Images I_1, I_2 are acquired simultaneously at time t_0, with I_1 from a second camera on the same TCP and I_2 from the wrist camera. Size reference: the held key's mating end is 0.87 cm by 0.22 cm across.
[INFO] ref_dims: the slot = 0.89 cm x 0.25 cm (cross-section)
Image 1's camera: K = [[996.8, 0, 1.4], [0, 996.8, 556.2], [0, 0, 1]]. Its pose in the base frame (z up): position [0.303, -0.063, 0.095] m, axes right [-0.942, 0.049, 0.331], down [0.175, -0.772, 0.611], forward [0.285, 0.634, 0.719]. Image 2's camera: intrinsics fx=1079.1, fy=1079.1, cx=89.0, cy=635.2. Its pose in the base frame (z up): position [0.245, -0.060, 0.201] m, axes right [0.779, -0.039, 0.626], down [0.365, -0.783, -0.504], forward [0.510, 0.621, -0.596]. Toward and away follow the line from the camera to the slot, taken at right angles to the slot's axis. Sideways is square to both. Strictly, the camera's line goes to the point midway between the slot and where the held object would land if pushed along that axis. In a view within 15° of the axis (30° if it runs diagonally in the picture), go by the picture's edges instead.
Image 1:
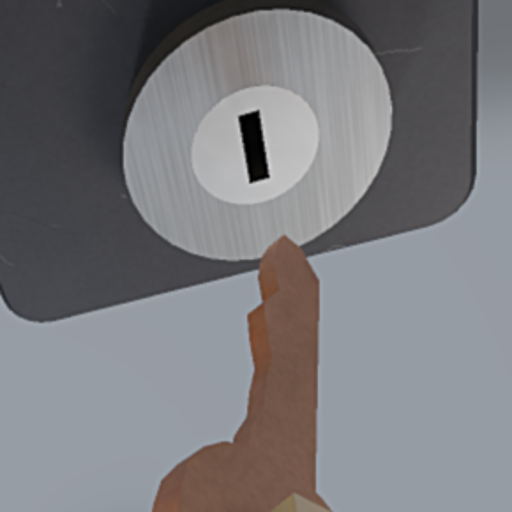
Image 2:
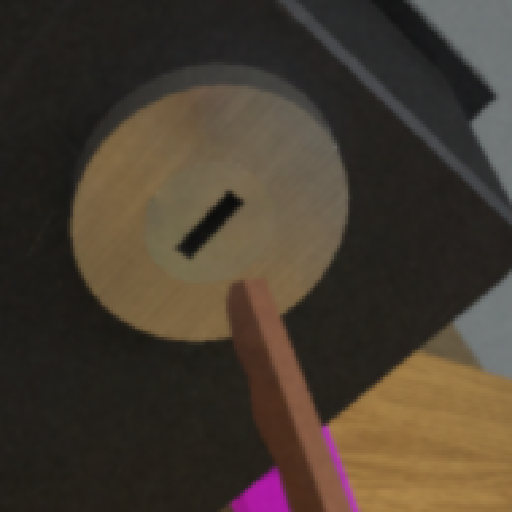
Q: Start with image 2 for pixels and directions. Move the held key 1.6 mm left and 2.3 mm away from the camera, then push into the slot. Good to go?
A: No. Tilt the held key's back end 5 degrees left and 8 degrees towards the camera, pivoting on its tip. Roll it 36 degrees clockwise, as seen from its back end. Then make that move, and push it straight in.

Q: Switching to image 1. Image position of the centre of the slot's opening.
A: (254, 147)

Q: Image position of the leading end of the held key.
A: (284, 247)

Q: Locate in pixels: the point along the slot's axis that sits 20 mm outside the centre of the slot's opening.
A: (275, 244)

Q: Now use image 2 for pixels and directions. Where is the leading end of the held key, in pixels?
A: (238, 294)

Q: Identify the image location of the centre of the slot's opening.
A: (209, 225)

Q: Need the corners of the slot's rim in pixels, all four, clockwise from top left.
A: (229, 189), (245, 202), (189, 259), (174, 248)

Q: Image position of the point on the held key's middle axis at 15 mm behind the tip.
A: (276, 401)

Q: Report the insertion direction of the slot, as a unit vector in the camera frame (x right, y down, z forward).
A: [-0.04, -0.78, 0.62]

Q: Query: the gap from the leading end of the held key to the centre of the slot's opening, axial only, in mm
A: 17.1

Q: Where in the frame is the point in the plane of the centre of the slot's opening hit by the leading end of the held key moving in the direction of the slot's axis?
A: (219, 203)

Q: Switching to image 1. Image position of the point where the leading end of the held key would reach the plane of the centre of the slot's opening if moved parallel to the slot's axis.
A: (265, 165)
